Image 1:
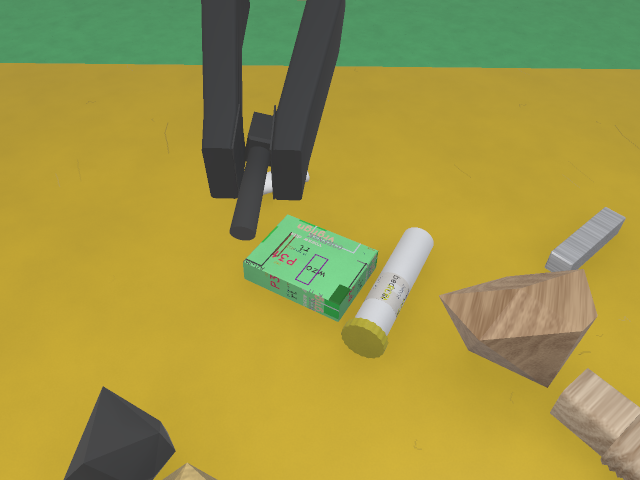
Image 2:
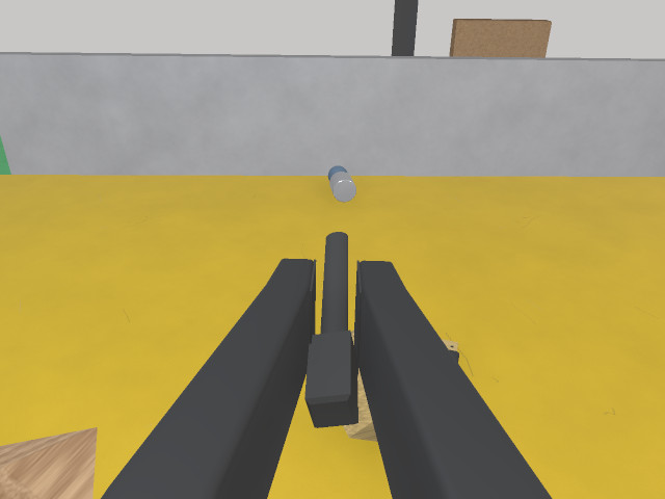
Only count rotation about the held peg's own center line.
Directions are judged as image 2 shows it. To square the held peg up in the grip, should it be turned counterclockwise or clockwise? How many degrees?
Clockwise, 11.9°
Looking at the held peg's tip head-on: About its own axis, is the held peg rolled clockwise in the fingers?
Yes
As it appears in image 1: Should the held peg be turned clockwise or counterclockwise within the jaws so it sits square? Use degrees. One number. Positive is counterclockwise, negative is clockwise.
+11.9
